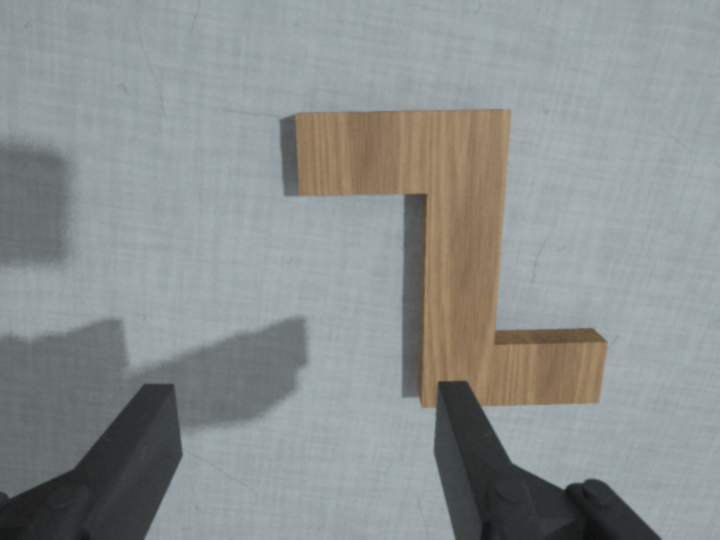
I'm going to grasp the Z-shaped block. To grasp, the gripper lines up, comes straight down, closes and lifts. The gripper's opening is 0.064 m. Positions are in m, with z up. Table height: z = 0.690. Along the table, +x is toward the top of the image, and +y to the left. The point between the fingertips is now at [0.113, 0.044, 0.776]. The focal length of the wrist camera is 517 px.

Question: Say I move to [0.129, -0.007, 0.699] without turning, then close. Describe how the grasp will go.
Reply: It's held firmly, and lifts cleanly.
